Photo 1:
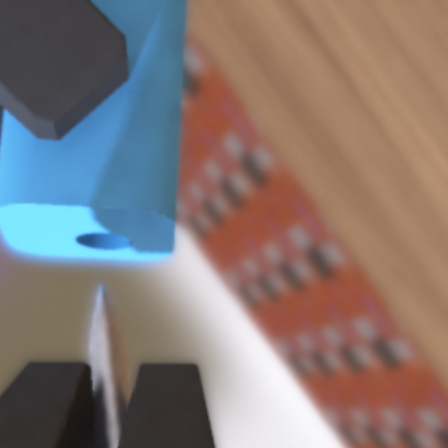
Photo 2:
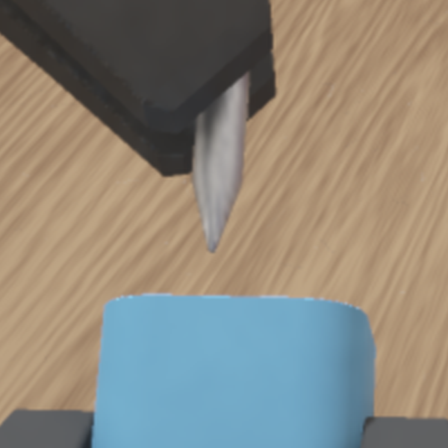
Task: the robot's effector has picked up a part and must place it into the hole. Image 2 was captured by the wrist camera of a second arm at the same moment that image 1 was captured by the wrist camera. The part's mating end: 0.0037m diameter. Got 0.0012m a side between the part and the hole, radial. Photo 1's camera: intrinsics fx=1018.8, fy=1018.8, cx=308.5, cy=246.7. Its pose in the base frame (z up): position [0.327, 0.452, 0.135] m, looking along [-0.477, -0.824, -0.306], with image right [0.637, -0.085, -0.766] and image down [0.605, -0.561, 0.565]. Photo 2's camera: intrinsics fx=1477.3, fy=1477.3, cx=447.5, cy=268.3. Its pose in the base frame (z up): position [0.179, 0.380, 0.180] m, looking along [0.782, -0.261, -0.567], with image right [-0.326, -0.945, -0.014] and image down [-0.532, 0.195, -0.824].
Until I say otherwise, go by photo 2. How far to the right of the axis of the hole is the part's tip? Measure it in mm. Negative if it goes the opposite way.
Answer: -5
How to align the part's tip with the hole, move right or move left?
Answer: Right
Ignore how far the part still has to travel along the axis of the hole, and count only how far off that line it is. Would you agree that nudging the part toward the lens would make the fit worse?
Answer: No
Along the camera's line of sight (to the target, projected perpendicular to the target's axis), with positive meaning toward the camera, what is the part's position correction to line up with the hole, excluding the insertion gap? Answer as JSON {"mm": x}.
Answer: {"mm": 1}
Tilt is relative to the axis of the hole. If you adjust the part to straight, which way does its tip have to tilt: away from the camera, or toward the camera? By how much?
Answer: Away from the camera, 9 degrees
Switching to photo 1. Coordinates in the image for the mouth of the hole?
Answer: [103, 241]
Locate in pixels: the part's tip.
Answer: [101, 284]
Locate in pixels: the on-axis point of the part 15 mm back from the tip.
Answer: [115, 434]
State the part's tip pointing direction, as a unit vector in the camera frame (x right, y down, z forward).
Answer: [-0.15, -0.94, 0.31]
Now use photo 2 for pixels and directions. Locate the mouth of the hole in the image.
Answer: [278, 334]
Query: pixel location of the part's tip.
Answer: [211, 251]
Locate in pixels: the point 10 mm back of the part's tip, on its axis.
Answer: [221, 128]
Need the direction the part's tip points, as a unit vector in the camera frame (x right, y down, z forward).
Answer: [0.00, 0.91, -0.42]
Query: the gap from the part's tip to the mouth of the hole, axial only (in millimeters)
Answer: 6 mm
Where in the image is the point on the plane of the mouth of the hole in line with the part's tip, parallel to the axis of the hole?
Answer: [206, 334]
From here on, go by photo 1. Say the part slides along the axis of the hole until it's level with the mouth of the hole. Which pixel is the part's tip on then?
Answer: [105, 226]
